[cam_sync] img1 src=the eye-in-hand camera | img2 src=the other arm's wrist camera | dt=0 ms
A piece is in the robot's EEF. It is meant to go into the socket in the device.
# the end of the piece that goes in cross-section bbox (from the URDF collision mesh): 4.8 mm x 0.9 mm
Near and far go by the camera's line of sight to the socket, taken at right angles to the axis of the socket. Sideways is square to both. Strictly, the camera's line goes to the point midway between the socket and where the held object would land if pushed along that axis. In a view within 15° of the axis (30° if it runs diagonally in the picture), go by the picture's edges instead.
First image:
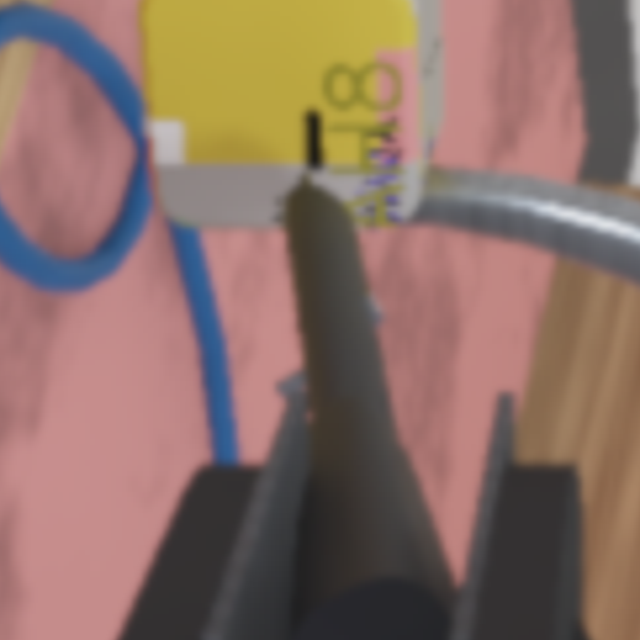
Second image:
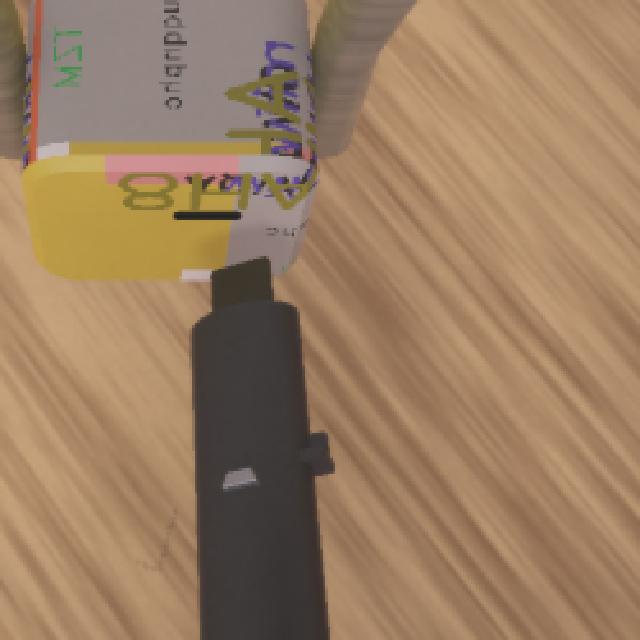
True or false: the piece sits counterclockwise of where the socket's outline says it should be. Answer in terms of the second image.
True.
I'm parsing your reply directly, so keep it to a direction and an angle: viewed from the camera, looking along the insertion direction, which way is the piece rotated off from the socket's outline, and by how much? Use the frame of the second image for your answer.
counterclockwise 25°
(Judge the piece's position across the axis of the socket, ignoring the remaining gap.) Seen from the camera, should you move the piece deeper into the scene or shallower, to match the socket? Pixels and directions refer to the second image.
Deeper
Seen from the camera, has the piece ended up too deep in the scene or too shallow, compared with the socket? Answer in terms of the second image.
Too shallow
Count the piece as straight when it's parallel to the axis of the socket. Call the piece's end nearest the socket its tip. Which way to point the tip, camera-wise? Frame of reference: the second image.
Toward the camera.
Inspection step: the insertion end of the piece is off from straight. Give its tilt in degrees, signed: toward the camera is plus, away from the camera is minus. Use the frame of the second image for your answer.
-15°
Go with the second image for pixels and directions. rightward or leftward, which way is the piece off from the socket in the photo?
rightward
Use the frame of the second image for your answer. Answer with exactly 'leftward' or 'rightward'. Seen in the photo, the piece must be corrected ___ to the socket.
leftward
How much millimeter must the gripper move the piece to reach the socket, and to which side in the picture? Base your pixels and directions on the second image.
2.4 mm to the left
